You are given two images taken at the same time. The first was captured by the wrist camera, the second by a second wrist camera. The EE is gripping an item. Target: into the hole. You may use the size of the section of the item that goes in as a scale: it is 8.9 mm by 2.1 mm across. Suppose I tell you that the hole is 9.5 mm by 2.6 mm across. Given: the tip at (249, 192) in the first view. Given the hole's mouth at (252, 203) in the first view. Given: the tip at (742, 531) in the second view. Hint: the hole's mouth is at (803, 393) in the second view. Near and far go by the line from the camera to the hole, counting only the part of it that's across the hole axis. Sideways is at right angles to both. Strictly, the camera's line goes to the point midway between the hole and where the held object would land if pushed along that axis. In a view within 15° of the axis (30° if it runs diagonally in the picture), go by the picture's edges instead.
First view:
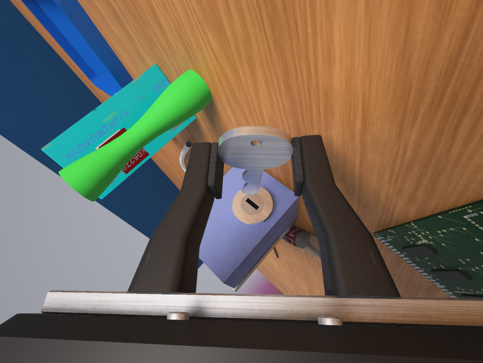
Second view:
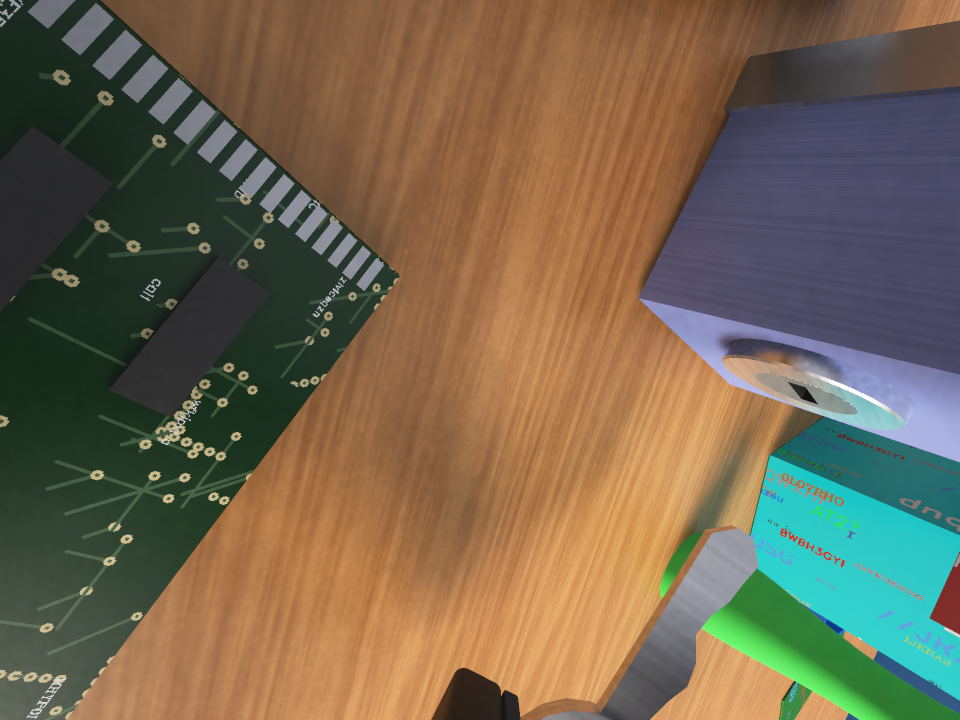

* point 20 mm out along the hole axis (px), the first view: (248, 190)
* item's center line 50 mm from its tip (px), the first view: (255, 145)
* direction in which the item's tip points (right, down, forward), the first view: [-0.01, 0.36, 0.93]
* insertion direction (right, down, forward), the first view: [0.14, 0.46, 0.88]
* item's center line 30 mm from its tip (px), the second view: (637, 703)
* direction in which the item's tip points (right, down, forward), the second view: [0.58, -0.81, 0.12]
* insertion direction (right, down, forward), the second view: [0.45, -0.89, 0.01]
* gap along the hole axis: 24.3 mm
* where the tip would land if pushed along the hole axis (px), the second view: (812, 391)
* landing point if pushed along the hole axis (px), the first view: (253, 209)
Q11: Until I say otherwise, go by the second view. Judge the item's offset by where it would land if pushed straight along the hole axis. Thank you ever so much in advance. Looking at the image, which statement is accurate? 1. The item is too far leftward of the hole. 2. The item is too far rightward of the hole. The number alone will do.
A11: 2
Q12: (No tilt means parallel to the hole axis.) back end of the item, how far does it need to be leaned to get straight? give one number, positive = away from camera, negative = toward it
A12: +10°
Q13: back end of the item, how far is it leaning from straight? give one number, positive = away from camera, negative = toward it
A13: -10°
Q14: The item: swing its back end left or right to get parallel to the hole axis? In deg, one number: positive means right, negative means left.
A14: 4
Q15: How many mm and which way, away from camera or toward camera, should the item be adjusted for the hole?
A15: 3.6 mm away from the camera.
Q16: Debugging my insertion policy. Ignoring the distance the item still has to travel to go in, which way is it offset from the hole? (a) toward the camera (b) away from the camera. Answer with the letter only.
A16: a
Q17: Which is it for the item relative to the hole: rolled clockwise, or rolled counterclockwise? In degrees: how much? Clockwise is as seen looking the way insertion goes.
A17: counterclockwise, 42°
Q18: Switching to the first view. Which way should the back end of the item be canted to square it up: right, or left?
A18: It should be canted left.
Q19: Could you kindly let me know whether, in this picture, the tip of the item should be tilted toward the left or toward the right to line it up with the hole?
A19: The tip should be tilted toward the right.
